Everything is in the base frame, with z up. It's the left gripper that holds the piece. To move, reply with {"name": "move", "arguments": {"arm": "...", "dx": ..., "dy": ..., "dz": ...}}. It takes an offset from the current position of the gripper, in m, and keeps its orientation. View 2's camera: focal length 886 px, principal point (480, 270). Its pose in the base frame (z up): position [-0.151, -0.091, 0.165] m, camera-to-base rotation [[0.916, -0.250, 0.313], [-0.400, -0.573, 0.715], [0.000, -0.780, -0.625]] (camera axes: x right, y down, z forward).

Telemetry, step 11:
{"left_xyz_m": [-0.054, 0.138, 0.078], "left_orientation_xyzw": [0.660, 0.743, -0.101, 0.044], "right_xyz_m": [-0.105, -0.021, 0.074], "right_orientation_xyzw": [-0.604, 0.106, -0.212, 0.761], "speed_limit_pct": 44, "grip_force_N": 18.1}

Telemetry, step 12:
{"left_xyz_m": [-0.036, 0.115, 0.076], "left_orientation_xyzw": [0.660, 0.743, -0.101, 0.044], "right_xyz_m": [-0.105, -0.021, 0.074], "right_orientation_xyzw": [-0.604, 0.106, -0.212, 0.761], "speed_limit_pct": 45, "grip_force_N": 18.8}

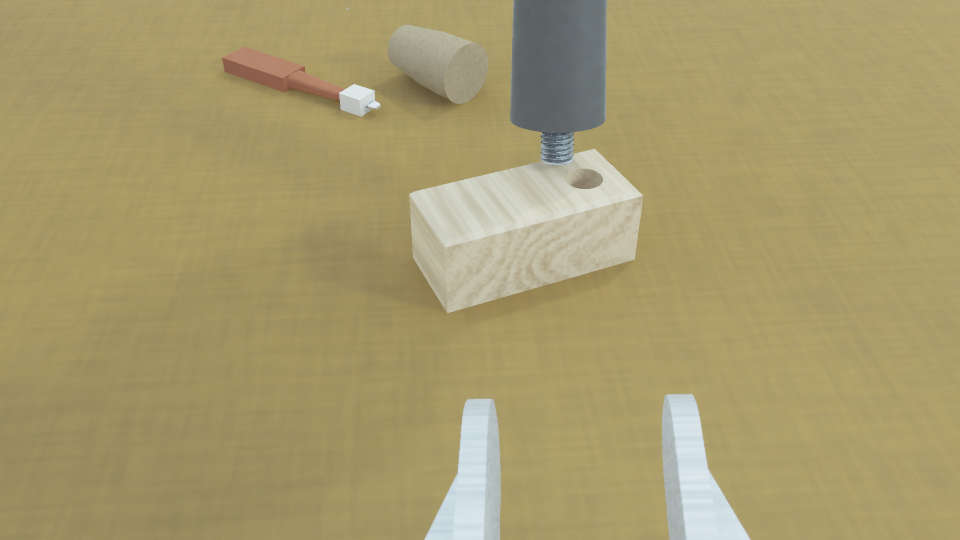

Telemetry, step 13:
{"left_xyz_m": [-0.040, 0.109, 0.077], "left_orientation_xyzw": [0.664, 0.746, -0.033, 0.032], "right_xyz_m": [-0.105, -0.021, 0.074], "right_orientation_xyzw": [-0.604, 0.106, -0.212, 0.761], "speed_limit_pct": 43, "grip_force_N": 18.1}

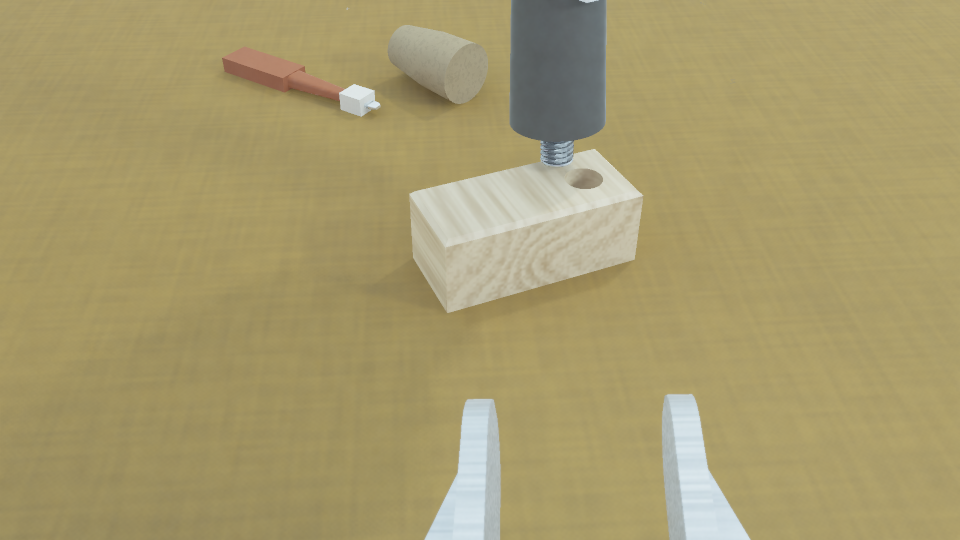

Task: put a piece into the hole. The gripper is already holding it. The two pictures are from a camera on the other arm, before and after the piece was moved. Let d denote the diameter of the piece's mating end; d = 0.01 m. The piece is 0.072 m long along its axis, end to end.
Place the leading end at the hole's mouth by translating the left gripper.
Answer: {"name": "move", "arguments": {"arm": "left", "dx": 0.004, "dy": -0.009, "dz": -0.002}}

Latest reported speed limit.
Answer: 43%

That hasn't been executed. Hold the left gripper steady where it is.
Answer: {"name": "move", "arguments": {"arm": "left", "dx": 0.000, "dy": 0.000, "dz": 0.000}}

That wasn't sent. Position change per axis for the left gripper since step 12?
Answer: [-0.004, -0.006, 0.001]
